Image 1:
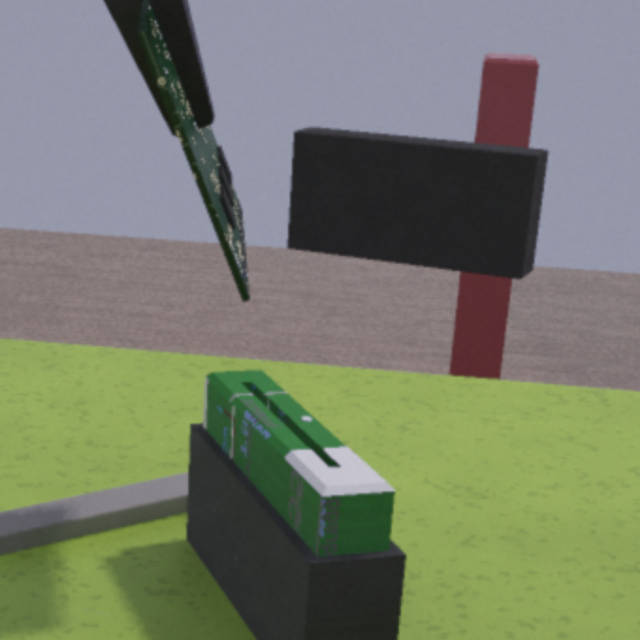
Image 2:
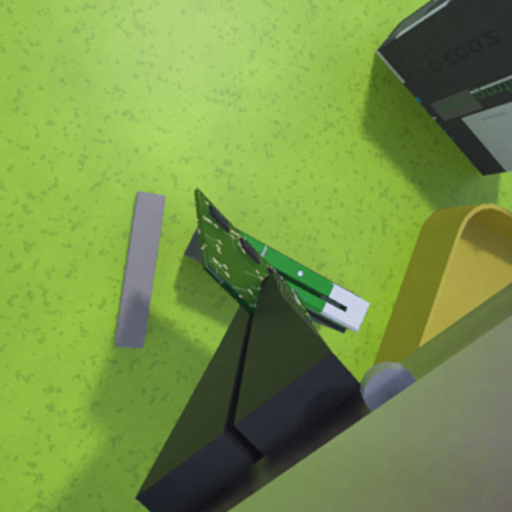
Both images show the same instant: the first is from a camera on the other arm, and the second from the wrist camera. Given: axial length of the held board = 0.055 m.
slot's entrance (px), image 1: (287, 421)
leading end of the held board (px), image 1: (242, 253)
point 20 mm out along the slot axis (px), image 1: (293, 323)
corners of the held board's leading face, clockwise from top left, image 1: (236, 213), (242, 211), (250, 298), (242, 301)
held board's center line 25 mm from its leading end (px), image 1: (200, 144)
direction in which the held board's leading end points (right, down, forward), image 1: [0.36, 0.78, 0.52]
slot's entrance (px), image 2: (295, 282)
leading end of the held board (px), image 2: (249, 246)
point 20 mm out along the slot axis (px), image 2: (319, 287)
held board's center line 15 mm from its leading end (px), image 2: (257, 266)
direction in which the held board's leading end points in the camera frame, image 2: [-0.11, -0.39, 0.92]
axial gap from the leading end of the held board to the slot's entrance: 2.7 cm
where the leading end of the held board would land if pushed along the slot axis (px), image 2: (226, 244)
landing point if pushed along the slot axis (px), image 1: (237, 373)
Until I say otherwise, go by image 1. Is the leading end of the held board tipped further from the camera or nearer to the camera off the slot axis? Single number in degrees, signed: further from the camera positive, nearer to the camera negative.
10
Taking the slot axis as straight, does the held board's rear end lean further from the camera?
no
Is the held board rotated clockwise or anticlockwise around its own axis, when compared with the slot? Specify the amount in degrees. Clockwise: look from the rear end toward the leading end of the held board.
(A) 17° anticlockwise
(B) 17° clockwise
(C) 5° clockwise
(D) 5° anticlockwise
B
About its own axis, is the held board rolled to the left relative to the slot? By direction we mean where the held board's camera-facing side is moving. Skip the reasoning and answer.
yes
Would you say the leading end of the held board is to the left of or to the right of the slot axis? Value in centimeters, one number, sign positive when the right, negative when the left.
-1.1
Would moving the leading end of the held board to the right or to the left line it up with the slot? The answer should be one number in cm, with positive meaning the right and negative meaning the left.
1.1
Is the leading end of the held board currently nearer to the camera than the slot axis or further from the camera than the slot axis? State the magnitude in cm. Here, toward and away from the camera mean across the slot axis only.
further, 3.2 cm
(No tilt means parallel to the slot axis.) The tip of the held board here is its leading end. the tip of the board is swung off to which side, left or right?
right
